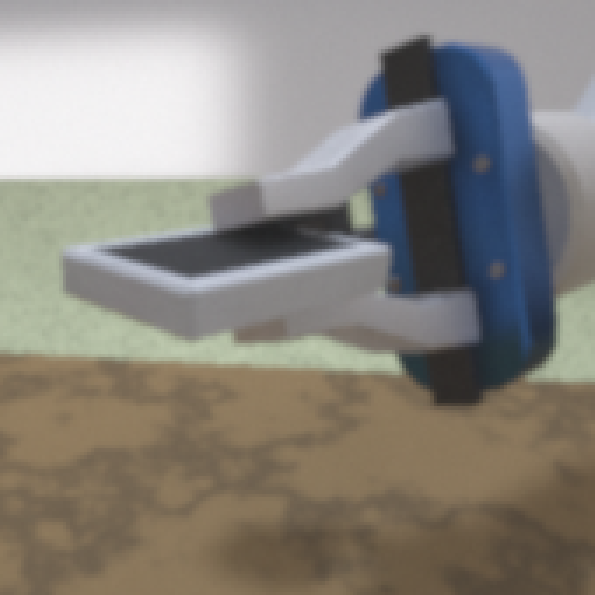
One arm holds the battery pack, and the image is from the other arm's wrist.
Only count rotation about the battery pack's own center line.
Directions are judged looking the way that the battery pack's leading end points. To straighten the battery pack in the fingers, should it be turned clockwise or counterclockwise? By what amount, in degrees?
19° clockwise
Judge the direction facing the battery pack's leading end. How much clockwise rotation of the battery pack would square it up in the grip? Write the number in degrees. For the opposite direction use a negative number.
-19
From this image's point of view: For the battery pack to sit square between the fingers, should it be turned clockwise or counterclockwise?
Counterclockwise
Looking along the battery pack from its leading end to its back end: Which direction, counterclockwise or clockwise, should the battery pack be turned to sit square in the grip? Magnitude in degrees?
19° counterclockwise
